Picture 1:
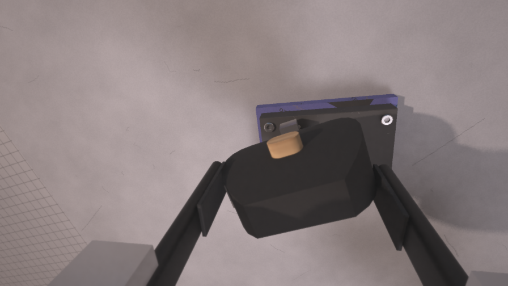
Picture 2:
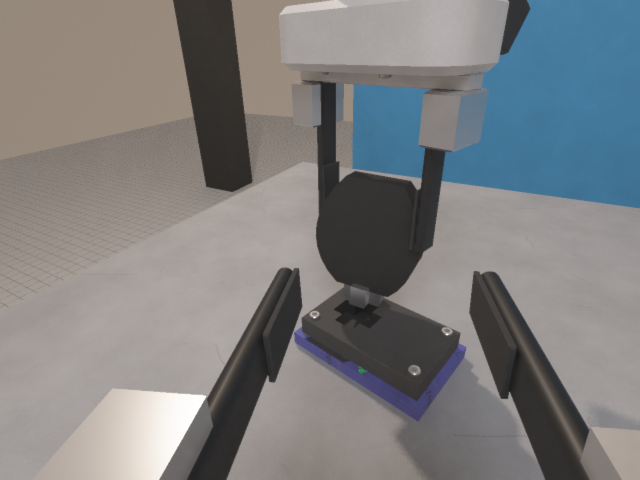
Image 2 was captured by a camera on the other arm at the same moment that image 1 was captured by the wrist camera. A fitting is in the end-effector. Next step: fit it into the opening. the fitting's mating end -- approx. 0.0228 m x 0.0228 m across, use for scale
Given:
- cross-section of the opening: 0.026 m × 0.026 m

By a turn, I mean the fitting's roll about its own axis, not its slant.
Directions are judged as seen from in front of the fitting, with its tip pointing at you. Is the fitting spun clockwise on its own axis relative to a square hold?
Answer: yes
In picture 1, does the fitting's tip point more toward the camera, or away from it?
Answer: away
